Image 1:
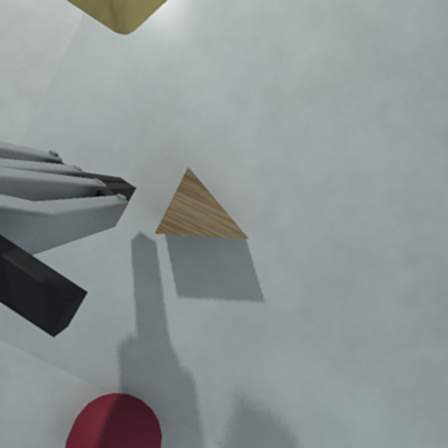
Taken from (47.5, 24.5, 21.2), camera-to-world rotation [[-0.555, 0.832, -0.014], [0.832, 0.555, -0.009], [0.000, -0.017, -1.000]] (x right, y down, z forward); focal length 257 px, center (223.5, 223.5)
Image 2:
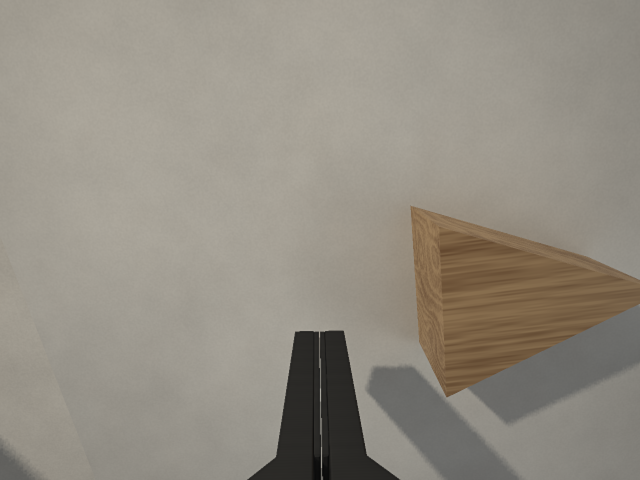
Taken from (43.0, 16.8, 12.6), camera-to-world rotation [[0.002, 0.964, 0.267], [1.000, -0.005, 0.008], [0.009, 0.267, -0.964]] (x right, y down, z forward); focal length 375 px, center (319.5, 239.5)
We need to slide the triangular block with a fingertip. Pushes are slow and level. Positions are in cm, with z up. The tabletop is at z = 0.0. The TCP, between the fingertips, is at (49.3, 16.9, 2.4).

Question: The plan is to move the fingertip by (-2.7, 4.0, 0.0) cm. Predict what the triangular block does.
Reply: It slides, and turns clockwise by about 15° (seen from above).
